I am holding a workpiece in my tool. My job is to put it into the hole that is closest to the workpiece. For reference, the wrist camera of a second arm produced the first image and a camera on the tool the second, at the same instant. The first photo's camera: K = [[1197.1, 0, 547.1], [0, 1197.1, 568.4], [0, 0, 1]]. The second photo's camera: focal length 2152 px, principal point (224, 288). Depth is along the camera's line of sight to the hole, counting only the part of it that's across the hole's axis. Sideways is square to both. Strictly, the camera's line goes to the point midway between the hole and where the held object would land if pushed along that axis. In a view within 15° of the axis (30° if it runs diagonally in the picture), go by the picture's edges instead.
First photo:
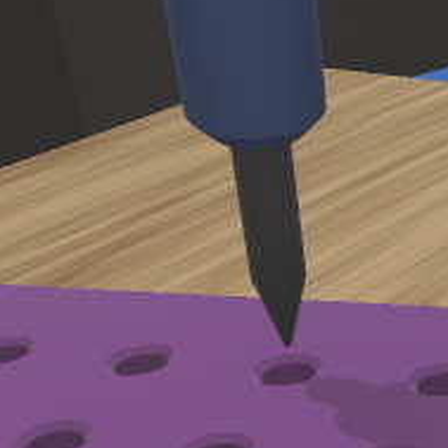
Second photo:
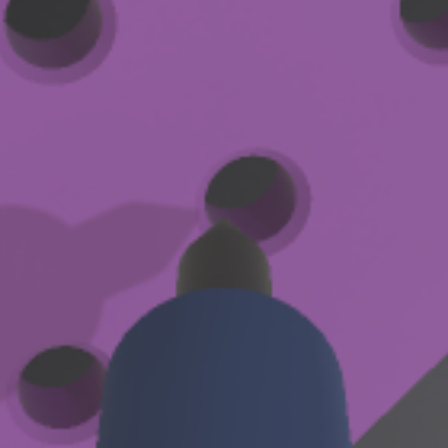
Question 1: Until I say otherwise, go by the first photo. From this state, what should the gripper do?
Swing the workpiece's back end 3° left and 10° to the far side, pivoting on its tip. Move the workpiece 0.6 mm left and 2.7 mm to the far side. Then push it straight in.
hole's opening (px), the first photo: (287, 368)
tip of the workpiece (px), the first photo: (287, 344)
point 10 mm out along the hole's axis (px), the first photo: (271, 286)
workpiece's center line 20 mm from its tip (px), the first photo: (265, 175)
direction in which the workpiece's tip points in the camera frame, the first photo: [-0.04, 0.71, 0.70]
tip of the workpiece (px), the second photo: (223, 224)
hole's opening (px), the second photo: (253, 204)
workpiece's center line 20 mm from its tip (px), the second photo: (223, 347)
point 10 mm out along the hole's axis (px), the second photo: (282, 258)
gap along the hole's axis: 4.2 mm
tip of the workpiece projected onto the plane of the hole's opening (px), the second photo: (213, 202)
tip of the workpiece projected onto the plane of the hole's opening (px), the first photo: (294, 378)
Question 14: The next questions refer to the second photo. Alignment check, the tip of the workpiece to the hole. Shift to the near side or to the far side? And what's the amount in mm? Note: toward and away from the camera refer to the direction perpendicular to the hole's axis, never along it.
1.5 mm to the far side
